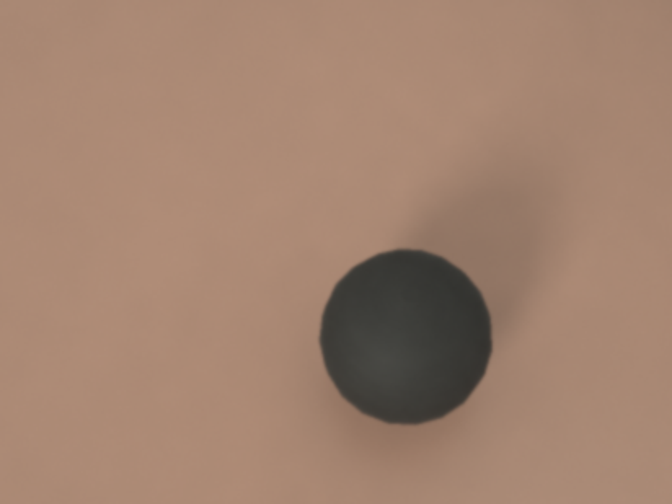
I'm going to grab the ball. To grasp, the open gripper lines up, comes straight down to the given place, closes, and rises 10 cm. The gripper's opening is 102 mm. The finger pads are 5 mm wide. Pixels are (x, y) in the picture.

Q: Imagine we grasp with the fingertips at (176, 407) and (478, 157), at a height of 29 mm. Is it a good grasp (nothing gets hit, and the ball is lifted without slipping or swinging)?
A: No
